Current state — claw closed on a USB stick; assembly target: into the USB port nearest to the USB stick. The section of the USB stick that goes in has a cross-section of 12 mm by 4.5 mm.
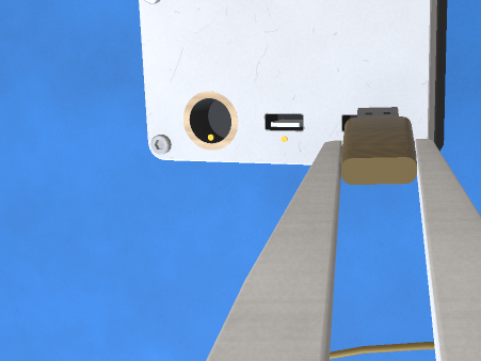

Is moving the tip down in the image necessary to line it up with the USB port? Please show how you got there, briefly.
Tip at (377, 114), USB port at (361, 123)
Gap along the axis ≈ 5.0 mm
Pushed straight in, it lands at (380, 112)
Its miss has a component of 11.1 px up in the image
Scale that way ≈ 3.25 px/mm
Offset = 11.1 / 3.25 = 3.4 mm
=> Yes
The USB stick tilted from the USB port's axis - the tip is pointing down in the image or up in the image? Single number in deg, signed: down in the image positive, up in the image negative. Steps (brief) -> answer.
Tip at (377, 114)
30 mm back along its center line: (378, 154)
If it were straight, that would be at (357, 124)
The difference has a component of 30.0 px down in the image
At about 3.92 px/mm, that's 30.0 / 3.92 = 7.7 mm
Its rear end leans asin(7.7 / 30) = 15° that way, so its tip points up in the image
=> -15
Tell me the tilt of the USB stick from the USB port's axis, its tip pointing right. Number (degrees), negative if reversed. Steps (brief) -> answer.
Tip at (377, 114)
30 mm back along its center line: (378, 154)
If it were straight, that would be at (357, 124)
The difference has a component of 20.5 px right
At about 3.87 px/mm, that's 20.5 / 3.87 = 5.3 mm
Its rear end leans asin(5.3 / 30) = 10° that way, so its tip points left
=> -10
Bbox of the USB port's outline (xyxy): [342, 115, 382, 132]
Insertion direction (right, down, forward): [0.22, -0.18, 0.96]
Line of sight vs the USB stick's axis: 20°
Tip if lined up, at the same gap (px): (358, 125)
